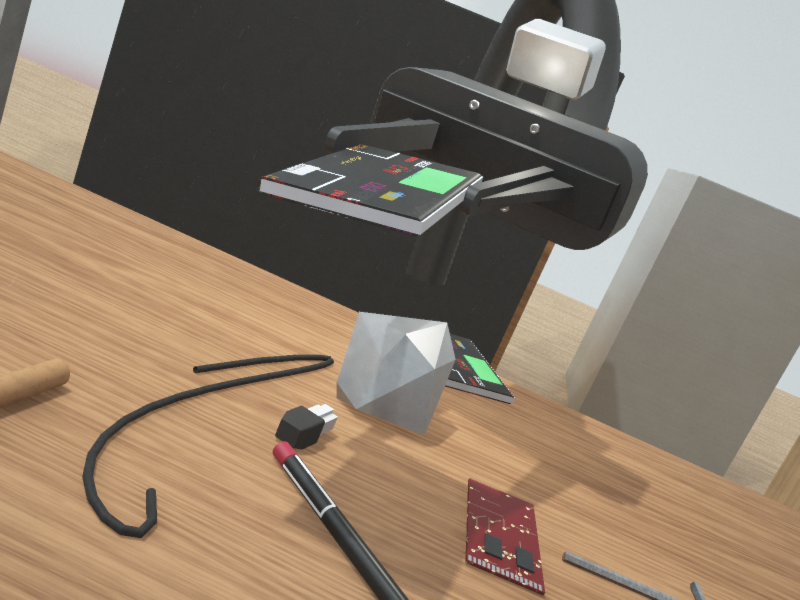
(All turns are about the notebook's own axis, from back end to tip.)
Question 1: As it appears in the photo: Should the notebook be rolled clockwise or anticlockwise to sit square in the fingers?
Clockwise
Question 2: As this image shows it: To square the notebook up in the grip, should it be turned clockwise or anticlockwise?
Clockwise
